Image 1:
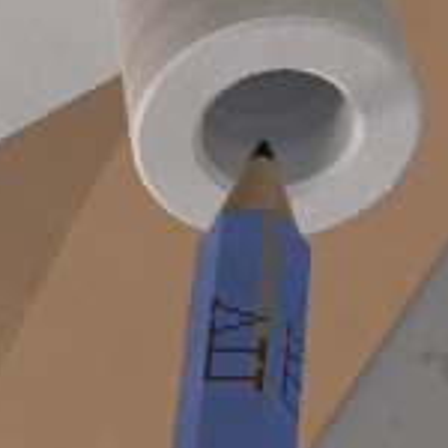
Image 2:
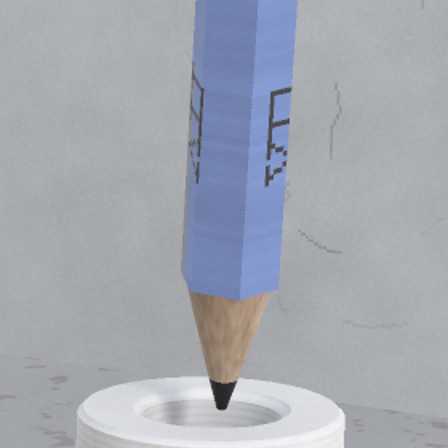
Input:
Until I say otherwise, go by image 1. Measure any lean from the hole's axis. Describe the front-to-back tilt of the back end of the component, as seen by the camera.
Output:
Leaning toward the camera
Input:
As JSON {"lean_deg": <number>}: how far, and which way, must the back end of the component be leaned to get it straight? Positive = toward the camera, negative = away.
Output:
{"lean_deg": -2}
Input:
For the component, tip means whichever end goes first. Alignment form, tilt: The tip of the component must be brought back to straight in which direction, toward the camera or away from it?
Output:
The tip must be brought back 2° toward the camera.
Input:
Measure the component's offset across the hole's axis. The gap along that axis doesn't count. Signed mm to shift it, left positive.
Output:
-1.1 mm
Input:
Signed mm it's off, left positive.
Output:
1.1 mm
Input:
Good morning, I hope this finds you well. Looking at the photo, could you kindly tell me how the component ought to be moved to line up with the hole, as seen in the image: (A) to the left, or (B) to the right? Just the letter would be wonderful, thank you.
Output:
B
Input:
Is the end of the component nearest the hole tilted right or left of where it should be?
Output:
right
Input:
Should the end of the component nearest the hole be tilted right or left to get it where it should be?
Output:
left
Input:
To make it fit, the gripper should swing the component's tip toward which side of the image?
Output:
Left
